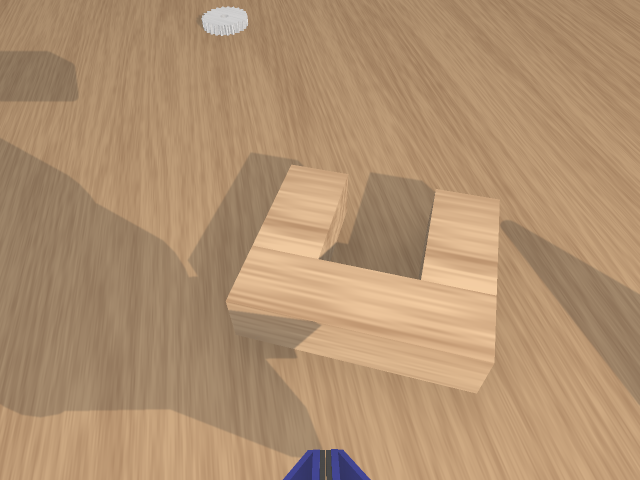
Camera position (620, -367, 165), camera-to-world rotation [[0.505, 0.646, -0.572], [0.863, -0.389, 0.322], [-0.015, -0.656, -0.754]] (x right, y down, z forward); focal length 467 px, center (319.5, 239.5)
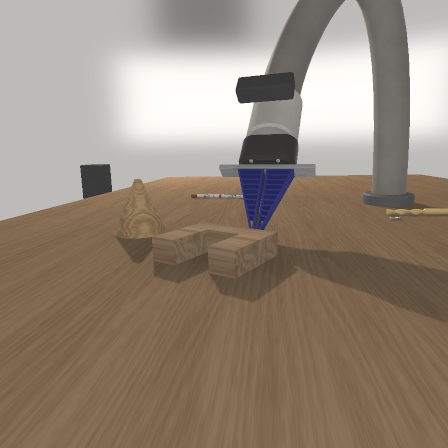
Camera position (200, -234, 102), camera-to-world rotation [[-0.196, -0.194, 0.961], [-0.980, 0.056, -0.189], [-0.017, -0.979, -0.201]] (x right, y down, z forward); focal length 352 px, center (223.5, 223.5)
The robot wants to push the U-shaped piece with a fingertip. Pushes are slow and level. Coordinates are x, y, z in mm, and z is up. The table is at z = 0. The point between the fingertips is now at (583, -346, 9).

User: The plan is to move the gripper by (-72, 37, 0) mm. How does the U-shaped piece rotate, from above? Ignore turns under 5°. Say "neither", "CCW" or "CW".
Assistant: CW

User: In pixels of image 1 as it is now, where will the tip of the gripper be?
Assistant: (313, 261)

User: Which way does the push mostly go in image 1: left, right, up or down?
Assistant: up
